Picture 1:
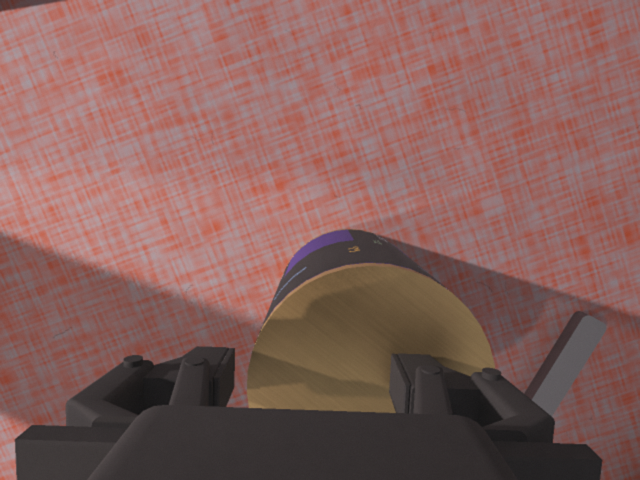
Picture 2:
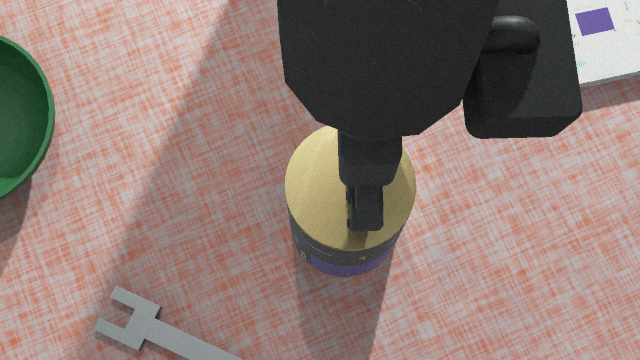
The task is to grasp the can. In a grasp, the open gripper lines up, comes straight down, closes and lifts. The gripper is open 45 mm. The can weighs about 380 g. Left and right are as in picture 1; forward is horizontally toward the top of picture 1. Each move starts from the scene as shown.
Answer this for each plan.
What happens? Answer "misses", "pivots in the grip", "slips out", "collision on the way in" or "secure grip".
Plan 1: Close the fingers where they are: misses
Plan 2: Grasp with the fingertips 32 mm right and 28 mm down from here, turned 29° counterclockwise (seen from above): collision on the way in
